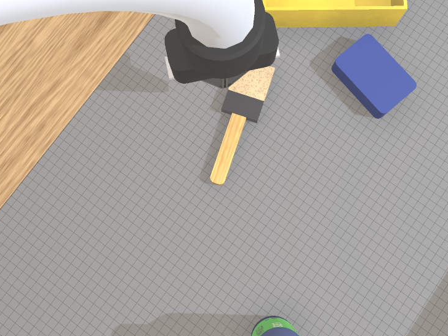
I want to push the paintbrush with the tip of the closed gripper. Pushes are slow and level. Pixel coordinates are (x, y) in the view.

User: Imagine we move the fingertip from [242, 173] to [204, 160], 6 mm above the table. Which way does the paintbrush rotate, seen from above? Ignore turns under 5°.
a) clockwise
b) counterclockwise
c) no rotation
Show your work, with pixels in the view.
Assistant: In the view, it goes mostly left.
The center of mass is at [240, 111].
The push's line passes below the center of mass.
Pushing left, below the center of mass, turns it clockwise.
Answer: a
